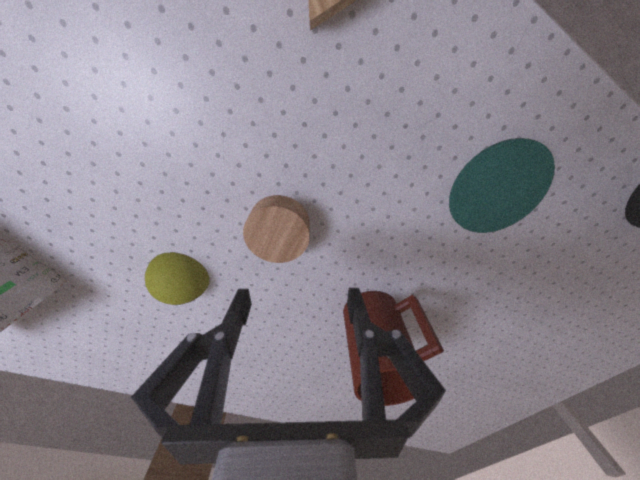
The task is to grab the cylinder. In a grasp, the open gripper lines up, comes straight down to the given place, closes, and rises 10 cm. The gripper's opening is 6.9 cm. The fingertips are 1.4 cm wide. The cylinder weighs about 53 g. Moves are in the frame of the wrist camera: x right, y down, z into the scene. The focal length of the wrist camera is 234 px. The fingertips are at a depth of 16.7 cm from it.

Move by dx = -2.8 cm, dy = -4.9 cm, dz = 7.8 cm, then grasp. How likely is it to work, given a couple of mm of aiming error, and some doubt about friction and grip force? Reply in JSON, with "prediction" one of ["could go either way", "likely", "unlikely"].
{"prediction": "likely"}

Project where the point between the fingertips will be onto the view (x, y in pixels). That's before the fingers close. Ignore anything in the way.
[279, 230]

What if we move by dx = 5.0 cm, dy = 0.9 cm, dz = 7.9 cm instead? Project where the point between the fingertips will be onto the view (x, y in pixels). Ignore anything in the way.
[353, 286]

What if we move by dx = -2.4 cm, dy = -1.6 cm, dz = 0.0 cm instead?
[266, 273]

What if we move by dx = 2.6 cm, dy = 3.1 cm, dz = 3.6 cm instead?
[332, 321]

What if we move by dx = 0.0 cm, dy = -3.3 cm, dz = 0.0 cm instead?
[299, 249]

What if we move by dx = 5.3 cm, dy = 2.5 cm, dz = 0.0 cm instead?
[373, 331]

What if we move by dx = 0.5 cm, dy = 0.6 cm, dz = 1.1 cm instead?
[307, 300]

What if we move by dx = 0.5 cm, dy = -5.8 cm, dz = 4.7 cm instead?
[309, 219]

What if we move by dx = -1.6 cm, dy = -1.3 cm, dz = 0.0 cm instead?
[276, 277]
